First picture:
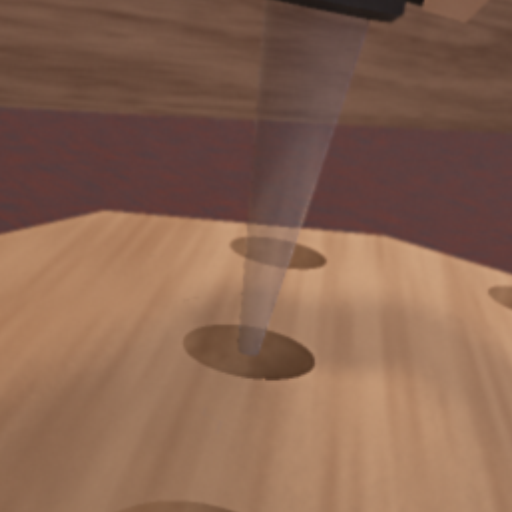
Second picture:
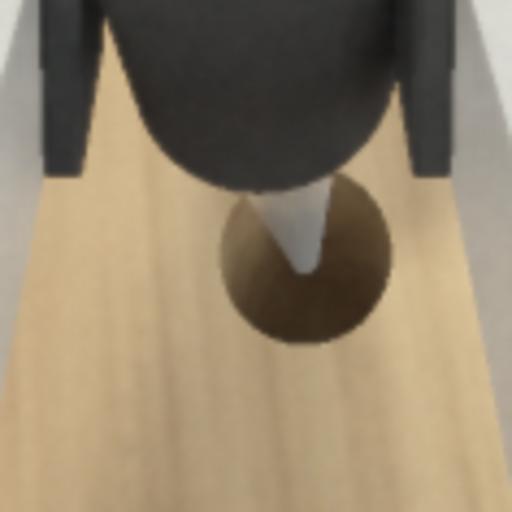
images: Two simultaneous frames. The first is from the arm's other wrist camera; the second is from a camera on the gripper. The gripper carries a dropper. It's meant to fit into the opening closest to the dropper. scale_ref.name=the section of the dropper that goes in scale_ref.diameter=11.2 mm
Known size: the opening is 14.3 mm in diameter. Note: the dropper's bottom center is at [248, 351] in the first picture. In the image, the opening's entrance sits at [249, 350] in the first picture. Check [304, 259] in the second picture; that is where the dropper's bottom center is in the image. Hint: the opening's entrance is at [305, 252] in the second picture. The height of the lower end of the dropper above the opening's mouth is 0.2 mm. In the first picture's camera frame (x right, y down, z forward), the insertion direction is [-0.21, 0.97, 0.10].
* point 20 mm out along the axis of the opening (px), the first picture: [286, 170]
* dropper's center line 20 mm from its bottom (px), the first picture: [285, 170]
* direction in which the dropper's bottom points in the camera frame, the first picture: [-0.21, 0.97, 0.10]
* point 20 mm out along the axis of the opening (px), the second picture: [286, 158]
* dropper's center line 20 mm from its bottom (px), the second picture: [285, 166]
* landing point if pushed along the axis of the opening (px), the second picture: [304, 259]
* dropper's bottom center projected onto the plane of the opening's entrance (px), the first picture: [247, 352]
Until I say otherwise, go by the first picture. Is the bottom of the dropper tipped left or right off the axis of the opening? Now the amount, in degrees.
0°
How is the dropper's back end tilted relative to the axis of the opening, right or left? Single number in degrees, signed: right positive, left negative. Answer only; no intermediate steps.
0
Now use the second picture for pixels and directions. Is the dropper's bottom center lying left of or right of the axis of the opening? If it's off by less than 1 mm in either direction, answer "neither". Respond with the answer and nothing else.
neither
